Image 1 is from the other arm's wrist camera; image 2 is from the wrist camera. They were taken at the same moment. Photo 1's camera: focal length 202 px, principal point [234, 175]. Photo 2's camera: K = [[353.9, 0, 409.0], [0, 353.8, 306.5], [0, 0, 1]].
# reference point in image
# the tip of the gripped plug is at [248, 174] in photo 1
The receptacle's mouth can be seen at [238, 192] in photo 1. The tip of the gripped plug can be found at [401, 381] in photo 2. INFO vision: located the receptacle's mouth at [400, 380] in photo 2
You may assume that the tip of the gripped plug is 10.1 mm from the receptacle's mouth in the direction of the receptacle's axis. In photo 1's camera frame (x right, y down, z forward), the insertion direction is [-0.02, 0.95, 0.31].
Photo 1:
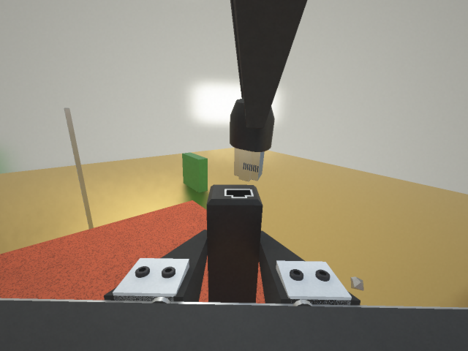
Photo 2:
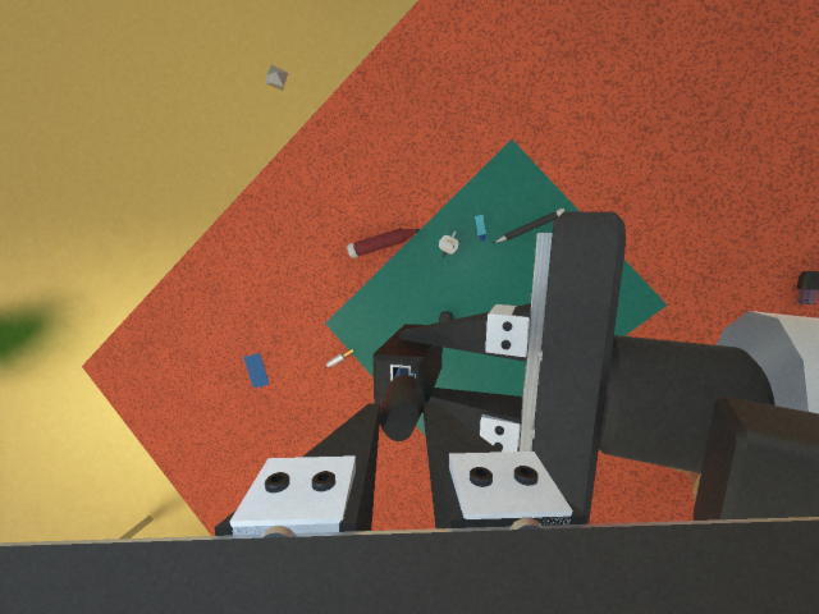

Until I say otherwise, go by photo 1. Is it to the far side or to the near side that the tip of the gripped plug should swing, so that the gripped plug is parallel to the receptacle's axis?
Near side
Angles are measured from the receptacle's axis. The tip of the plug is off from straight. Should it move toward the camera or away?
toward
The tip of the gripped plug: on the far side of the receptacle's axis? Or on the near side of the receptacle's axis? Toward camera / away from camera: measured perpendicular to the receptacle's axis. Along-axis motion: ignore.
Near side
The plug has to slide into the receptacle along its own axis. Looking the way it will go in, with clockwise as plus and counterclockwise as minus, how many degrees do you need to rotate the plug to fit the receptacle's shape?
-25°
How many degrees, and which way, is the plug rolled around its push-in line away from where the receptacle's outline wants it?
25° clockwise.
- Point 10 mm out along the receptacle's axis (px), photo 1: [239, 173]
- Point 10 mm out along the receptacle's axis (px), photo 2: [394, 390]
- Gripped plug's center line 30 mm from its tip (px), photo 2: [401, 417]
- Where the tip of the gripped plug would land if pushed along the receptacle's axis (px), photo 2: [406, 372]
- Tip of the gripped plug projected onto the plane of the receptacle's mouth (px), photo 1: [247, 194]
